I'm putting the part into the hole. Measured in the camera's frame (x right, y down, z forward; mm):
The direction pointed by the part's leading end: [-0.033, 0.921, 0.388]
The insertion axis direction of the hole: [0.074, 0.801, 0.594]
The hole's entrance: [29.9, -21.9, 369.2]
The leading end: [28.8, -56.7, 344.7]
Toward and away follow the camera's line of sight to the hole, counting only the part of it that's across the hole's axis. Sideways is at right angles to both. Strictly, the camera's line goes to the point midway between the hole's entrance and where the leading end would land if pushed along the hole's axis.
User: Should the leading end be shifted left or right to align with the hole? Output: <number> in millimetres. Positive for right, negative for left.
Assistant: -2.0
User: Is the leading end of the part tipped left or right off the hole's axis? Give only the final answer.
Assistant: Left
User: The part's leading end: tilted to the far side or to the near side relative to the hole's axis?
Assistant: Near side
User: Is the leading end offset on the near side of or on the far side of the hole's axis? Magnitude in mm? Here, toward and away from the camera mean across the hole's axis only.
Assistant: 1.1 mm to the far side
